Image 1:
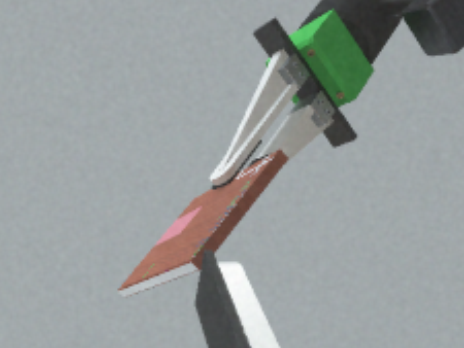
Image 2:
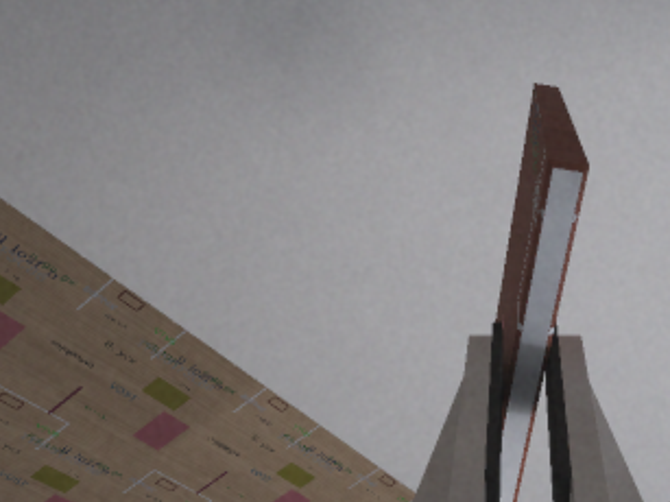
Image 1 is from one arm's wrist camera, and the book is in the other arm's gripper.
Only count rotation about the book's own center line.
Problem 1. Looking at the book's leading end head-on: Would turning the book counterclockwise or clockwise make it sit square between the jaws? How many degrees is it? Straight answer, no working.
clockwise, 9°
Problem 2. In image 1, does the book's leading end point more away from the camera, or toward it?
toward
